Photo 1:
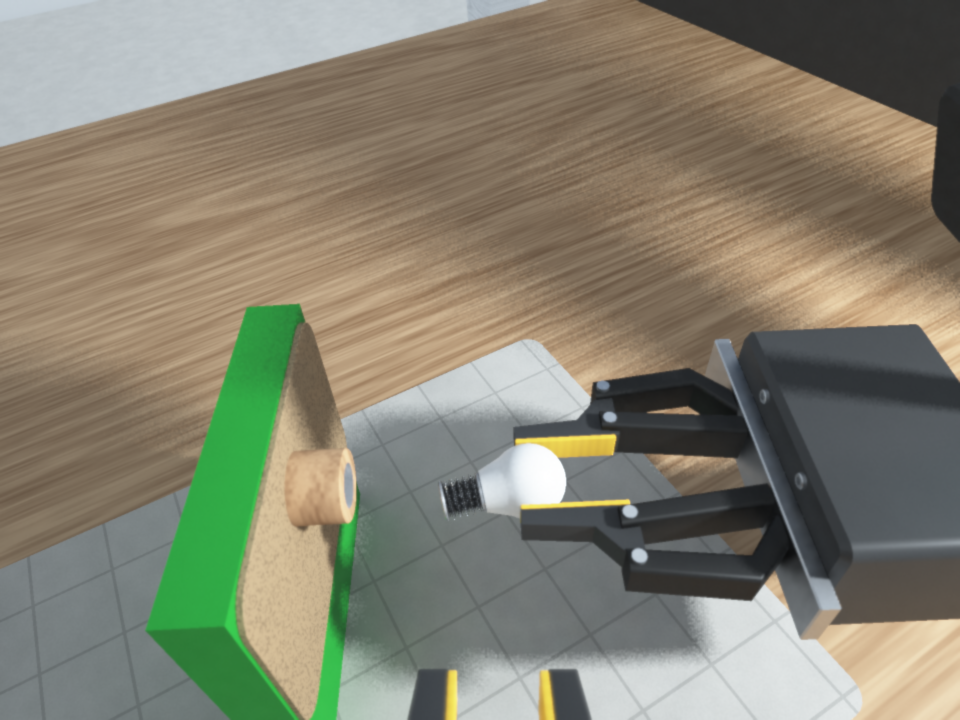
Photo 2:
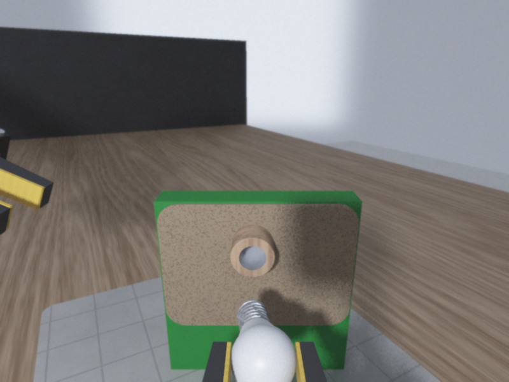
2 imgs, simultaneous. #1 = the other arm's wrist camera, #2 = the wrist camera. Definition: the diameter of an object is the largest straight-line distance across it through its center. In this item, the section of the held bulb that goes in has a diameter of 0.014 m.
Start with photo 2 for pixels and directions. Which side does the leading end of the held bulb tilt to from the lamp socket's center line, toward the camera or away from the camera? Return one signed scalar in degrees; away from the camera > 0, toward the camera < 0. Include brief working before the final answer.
Leading end at [251, 312]
30 mm back along its center line: [263, 360]
If it were straight, that would be at [251, 364]
The difference has a component of 3.6 px toward the camera
At about 2.05 px/mm, that's 3.6 / 2.05 = 1.8 mm
Its rear end leans asin(1.8 / 30) = 3° that way, so its leading end points away from the camera
Answer: 3
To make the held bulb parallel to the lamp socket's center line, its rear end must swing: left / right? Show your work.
Leading end at [251, 312]
30 mm back along its center line: [263, 360]
If it were straight, that would be at [251, 364]
The difference has a component of 12.3 px right
At about 2.61 px/mm, that's 12.3 / 2.61 = 4.7 mm
Its rear end leans asin(4.7 / 30) = 9° that way, so its leading end points left
Answer: left
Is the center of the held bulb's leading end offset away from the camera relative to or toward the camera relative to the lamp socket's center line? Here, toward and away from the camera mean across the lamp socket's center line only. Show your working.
Photo 2: leading end at [251, 312], lamp socket at [252, 258]
Photo 1: leading end at [441, 500], lamp socket at [348, 485]
Let g be the gap along the axis, d the offset away from photo 2's camera, and s the offset to the right in photo 2
s ≈ -0.1 mm
In photo 2 it looks 24.8 mm out along the axis: 0.5 g + 0.87 d = 24.8
In photo 1 it looks 30.5 mm out along the axis: 0.98 g + 0.17 d + 0.12 s = 30.5
Solving: g = 29.1 mm, d = 11.8 mm
Answer: away
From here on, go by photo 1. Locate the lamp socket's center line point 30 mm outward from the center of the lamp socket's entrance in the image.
[441, 479]
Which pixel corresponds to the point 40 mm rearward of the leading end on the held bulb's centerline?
[557, 474]
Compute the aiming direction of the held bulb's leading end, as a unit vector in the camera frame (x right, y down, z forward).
[-0.98, 0.21, -0.05]
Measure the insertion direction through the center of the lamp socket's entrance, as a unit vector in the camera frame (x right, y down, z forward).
[-1.00, 0.06, 0.02]
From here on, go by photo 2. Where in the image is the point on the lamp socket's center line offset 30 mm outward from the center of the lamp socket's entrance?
[252, 292]
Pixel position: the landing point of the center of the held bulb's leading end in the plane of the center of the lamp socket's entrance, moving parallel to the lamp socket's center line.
[252, 277]
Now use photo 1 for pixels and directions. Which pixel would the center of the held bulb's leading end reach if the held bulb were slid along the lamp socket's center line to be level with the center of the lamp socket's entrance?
[355, 505]
